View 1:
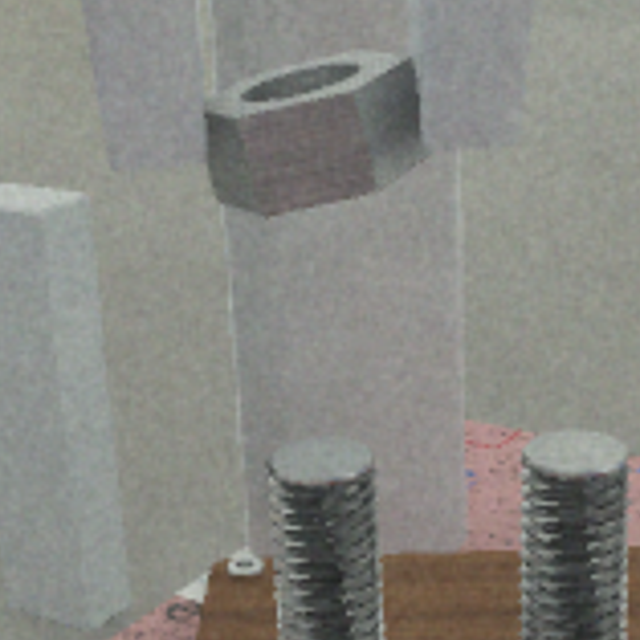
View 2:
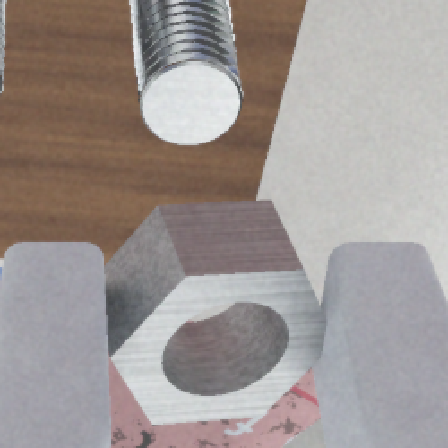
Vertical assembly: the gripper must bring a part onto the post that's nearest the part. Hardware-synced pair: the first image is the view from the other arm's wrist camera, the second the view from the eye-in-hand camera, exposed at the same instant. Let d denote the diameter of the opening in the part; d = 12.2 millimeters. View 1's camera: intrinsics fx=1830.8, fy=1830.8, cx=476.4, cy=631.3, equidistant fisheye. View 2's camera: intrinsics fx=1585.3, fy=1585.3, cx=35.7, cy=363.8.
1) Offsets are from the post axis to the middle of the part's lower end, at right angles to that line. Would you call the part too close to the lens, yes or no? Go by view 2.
Yes

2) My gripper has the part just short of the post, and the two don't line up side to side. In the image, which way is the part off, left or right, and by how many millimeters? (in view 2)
Left, 1.5 mm

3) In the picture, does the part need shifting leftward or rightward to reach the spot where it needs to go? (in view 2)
It needs shifting rightward.

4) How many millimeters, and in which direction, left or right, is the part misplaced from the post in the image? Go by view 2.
1.5 mm, left

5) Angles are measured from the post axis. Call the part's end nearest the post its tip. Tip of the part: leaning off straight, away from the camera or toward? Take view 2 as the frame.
Toward

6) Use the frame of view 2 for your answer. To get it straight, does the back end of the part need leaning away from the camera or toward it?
Toward the camera

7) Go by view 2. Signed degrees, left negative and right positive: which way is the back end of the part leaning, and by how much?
+11.0°

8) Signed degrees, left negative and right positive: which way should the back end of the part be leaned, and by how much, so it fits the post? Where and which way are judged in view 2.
-11.0°
